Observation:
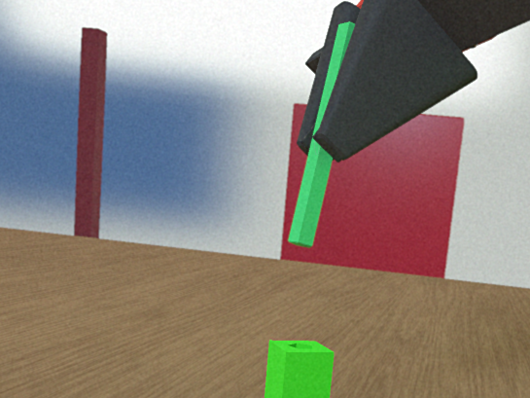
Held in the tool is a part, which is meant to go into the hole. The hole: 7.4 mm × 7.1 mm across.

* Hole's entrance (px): x=301, y=346

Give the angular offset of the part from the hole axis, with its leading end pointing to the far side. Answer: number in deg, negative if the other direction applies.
-11
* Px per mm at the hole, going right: 3.5
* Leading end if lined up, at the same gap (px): x=310, y=245
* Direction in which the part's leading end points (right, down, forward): [-0.23, 0.97, -0.03]
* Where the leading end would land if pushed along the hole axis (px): x=291, y=345
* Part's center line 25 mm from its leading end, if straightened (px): x=309, y=152
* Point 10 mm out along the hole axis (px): x=304, y=311

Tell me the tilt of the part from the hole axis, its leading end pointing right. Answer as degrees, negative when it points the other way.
-8

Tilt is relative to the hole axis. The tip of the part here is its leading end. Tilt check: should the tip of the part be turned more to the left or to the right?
right
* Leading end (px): x=300, y=244
